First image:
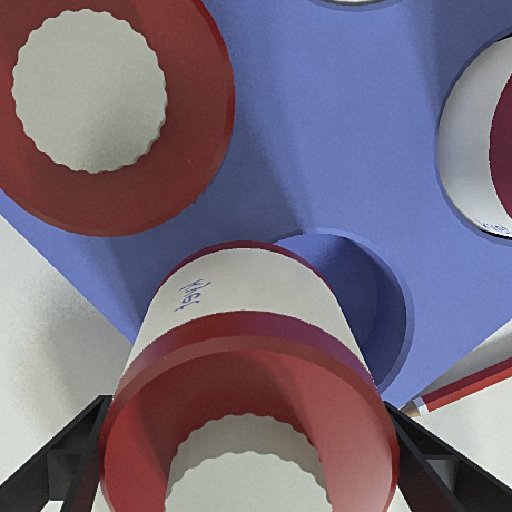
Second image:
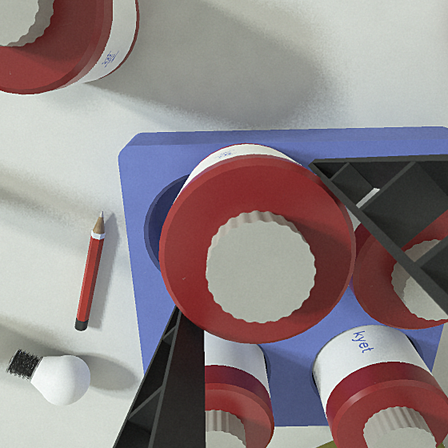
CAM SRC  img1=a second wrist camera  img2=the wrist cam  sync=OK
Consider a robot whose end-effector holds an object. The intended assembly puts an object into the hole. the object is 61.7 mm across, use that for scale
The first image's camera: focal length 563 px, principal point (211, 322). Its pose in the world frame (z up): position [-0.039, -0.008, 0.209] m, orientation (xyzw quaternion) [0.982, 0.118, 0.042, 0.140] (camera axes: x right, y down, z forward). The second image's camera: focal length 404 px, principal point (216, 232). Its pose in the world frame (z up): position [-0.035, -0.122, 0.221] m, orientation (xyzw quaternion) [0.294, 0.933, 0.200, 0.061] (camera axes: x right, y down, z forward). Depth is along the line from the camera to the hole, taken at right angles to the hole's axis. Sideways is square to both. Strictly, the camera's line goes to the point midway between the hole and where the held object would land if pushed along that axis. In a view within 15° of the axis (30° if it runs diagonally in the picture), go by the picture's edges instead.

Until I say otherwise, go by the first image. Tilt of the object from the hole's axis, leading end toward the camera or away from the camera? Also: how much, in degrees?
Toward, 3°
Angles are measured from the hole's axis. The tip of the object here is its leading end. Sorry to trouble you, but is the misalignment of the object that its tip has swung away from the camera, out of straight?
No
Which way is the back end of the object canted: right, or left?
It's canted left.
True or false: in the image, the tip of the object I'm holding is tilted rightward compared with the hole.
True
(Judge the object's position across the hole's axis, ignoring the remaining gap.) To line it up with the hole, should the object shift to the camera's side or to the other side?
the other side
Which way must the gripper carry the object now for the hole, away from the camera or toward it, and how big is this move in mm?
Away from the camera, 12.9 mm.
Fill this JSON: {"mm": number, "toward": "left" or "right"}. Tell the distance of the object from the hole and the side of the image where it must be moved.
{"mm": 20.2, "toward": "right"}
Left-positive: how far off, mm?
20.2 mm
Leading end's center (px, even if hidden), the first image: (243, 332)
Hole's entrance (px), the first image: (313, 331)
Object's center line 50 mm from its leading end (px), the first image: (245, 418)
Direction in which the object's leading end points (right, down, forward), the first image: [0.04, -0.39, 0.92]
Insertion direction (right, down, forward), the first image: [-0.05, -0.28, 0.96]
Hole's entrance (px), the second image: (210, 236)
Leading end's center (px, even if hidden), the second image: (245, 208)
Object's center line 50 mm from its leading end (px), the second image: (252, 238)
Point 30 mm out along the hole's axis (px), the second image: (210, 264)
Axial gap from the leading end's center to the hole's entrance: 5.3 mm
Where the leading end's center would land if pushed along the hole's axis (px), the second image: (244, 204)
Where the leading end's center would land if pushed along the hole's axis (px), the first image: (241, 328)
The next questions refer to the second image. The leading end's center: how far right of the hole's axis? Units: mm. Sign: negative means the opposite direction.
+18.2
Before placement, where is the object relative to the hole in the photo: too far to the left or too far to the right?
It's too far to the right.
